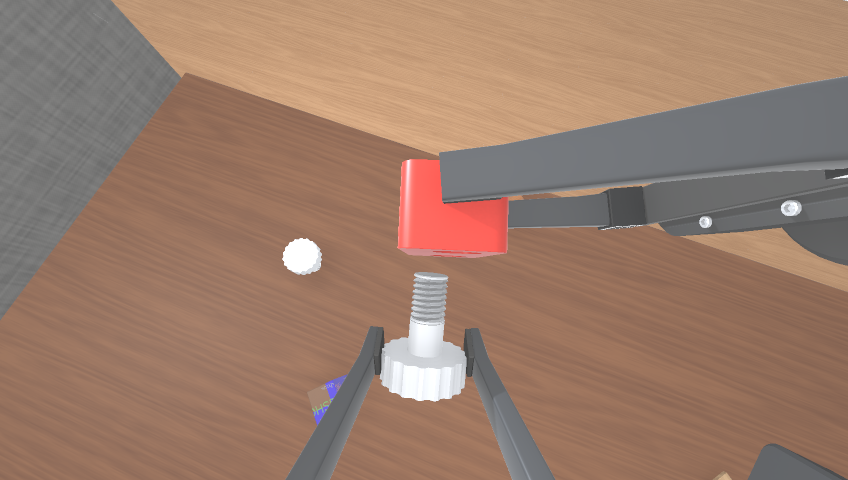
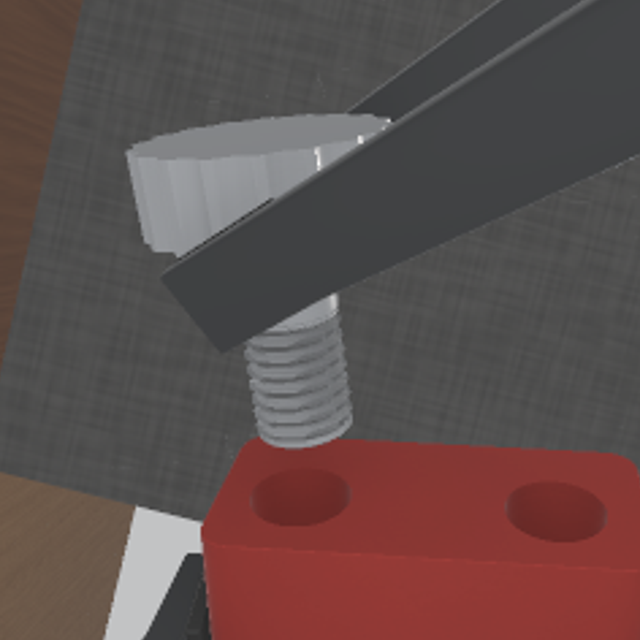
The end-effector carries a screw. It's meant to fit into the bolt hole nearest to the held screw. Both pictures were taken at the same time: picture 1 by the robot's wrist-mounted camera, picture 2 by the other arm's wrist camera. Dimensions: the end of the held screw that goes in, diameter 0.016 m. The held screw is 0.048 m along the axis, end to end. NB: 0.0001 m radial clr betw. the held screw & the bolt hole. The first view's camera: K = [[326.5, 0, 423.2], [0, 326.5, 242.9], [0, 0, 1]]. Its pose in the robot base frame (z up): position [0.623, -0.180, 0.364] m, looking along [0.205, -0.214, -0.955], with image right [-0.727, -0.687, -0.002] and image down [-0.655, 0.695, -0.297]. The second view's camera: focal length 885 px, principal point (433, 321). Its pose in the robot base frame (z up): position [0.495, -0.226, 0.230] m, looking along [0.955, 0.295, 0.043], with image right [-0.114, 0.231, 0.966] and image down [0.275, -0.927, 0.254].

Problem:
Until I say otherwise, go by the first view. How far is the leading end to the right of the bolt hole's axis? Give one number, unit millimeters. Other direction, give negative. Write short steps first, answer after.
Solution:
Leading end at (431, 274), bolt hole at (448, 256)
Gap along the axis ≈ 8.6 mm
Pushed straight in, it lands at (432, 255)
Its miss has a component of 16.0 px to the left
Scale that way ≈ 2.23 px/mm
Offset = 16.0 / 2.23 = 7.2 mm
Final answer: -7.2
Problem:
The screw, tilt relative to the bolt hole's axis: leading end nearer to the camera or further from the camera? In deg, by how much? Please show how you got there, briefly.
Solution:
If it were straight, the screw would be seen about 92° from end-on
It's seen about 97° from end-on
Its tail end leans 97 - 92 = 5° further from the camera, so its leading end points nearer to the camera
Final answer: nearer, 5°
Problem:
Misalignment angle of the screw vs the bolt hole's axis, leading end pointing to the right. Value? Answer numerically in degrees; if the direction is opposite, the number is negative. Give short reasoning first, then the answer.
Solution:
Leading end at (431, 274)
30 mm back along its center line: (425, 340)
If it were straight, that would be at (428, 342)
The difference has a component of 3.1 px to the left
At about 2.23 px/mm, that's 3.1 / 2.23 = 1.4 mm
Its tail end leans asin(1.4 / 30) = 3° that way, so its leading end points to the right
Final answer: 3
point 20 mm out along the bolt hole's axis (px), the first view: (446, 300)
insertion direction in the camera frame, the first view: [0.04, -1.00, 0.07]
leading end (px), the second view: (306, 426)
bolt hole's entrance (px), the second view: (300, 495)
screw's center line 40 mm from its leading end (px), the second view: (270, 187)
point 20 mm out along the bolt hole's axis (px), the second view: (295, 385)
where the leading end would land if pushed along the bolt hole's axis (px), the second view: (308, 471)
